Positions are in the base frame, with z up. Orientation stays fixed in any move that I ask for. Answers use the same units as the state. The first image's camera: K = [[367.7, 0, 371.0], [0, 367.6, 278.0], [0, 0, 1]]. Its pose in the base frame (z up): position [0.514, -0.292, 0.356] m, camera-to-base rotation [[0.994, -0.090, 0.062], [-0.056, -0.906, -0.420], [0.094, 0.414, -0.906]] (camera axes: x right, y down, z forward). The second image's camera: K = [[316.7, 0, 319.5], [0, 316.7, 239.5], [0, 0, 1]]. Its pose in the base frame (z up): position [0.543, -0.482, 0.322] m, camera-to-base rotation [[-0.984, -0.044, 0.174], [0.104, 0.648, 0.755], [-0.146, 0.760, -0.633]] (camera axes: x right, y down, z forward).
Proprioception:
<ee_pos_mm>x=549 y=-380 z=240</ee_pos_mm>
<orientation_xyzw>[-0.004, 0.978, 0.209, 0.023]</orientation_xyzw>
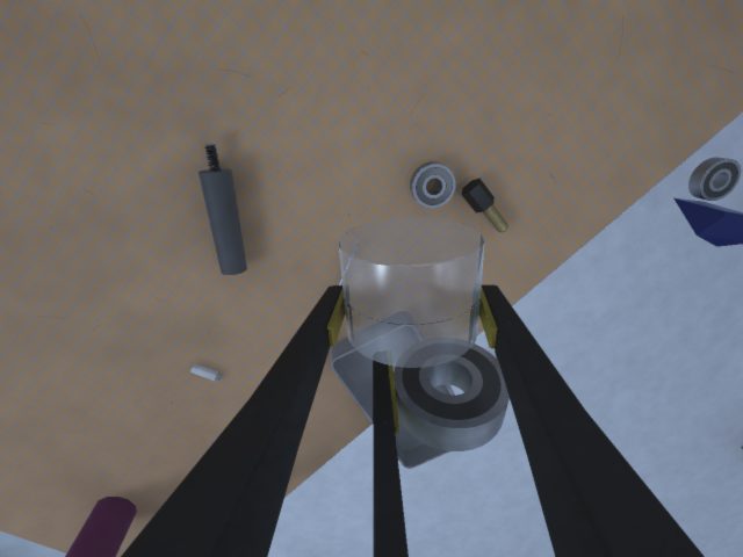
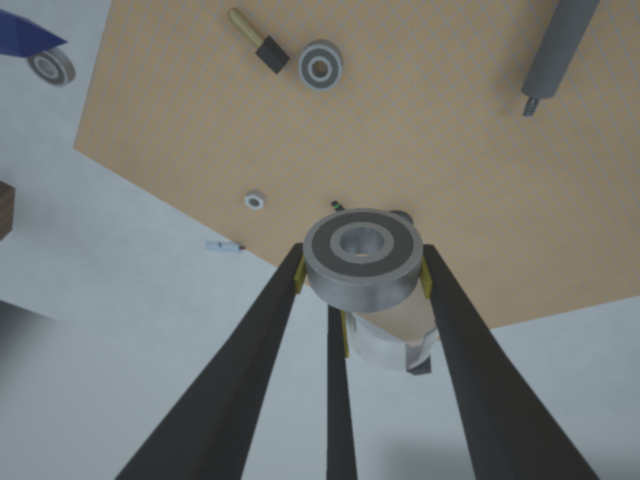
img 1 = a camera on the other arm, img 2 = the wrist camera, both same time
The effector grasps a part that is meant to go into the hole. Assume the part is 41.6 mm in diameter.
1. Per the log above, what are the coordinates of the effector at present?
x=549 y=-380 z=240
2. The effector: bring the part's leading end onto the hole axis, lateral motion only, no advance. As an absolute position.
x=535 y=-380 z=236
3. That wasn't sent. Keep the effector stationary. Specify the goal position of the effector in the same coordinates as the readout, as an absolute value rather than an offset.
x=549 y=-380 z=240
